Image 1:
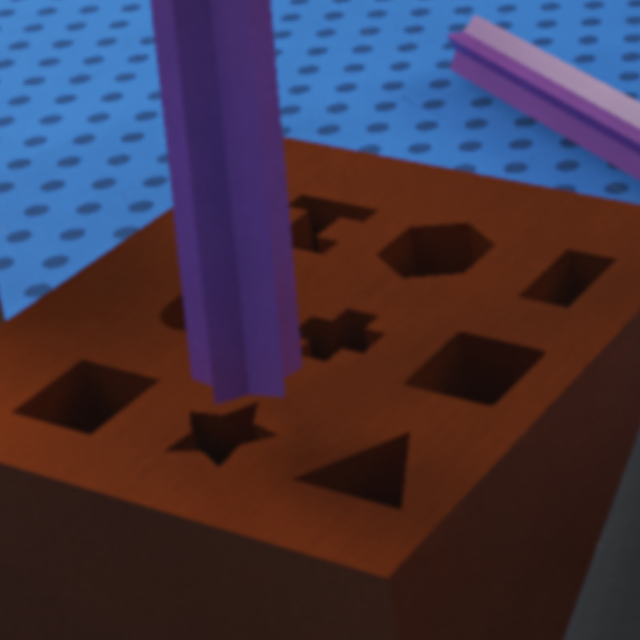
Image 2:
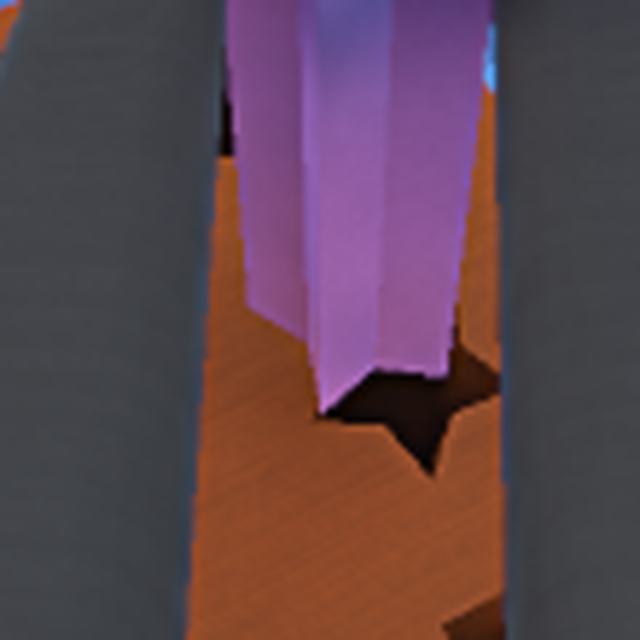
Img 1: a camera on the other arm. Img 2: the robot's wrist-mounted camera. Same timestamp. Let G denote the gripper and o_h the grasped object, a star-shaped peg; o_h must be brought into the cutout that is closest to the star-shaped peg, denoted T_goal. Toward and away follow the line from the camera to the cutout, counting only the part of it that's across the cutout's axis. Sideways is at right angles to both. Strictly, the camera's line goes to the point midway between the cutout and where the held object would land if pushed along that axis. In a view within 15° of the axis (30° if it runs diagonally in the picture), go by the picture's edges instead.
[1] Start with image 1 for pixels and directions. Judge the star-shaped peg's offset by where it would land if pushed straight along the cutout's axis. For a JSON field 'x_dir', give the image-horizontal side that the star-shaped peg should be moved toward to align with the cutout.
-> left
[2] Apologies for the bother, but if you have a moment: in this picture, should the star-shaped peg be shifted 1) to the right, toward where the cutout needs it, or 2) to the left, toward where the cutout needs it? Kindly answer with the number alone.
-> 2
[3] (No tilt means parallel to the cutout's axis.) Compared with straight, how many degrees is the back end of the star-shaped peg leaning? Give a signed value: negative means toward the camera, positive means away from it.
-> +6°
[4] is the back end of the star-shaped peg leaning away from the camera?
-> yes
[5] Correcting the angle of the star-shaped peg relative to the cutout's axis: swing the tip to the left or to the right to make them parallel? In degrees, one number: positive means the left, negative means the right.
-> -5
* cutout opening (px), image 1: [221, 433]
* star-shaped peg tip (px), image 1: [248, 380]
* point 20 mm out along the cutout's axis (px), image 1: [191, 295]
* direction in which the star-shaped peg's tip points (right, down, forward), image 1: [-0.01, 0.92, 0.39]
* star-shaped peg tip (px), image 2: [358, 310]
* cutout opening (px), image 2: [407, 371]
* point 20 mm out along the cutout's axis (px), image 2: [453, 264]
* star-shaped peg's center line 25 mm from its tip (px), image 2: [361, 190]
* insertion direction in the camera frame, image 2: [-0.09, 0.49, 0.86]
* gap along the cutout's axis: 6.9 mm
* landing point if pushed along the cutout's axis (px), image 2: [344, 346]
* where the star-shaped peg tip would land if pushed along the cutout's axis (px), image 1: [257, 426]
